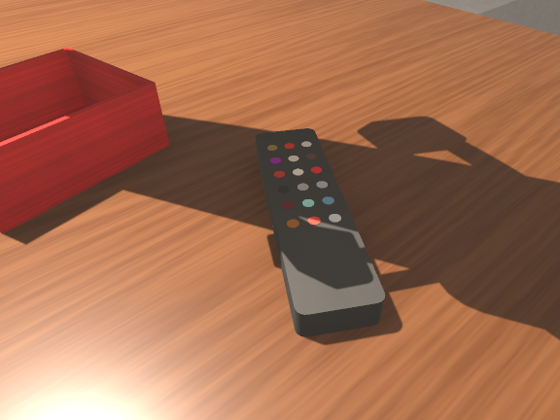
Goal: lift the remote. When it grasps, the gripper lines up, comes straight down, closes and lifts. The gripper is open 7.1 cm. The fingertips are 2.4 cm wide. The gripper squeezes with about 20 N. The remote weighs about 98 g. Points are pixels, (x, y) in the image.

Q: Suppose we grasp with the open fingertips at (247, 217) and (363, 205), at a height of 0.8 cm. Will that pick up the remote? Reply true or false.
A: true
